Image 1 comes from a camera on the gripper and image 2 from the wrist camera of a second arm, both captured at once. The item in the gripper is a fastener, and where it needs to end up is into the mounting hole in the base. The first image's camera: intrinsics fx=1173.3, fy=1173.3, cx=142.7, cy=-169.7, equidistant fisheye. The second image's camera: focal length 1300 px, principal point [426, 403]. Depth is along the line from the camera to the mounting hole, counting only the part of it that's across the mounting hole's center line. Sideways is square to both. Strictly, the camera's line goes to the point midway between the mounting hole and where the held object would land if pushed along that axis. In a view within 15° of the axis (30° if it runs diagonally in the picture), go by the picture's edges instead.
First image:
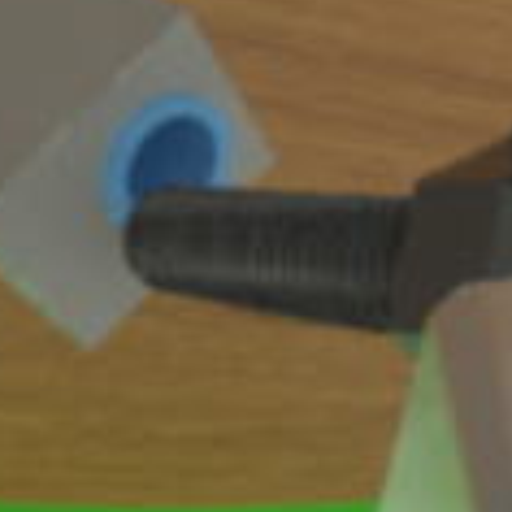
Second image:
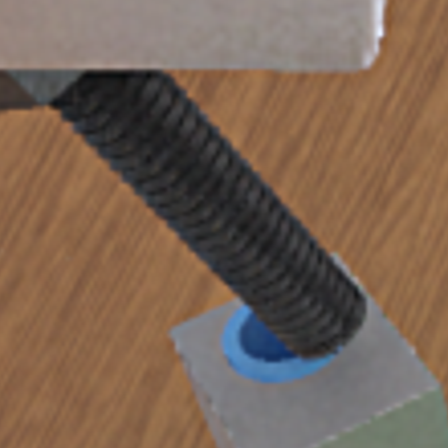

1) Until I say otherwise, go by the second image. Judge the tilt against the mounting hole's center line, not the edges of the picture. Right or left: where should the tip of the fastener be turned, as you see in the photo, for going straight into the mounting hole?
left

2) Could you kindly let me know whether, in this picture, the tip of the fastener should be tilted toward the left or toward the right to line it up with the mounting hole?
The tip should be tilted toward the left.

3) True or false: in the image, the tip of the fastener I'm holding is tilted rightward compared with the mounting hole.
True

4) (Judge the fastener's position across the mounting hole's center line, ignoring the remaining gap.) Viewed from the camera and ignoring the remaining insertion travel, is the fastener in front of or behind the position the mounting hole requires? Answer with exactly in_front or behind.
in_front

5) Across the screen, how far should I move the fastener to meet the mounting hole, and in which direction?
9.5 mm to the left

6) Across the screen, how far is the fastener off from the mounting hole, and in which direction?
9.5 mm to the right
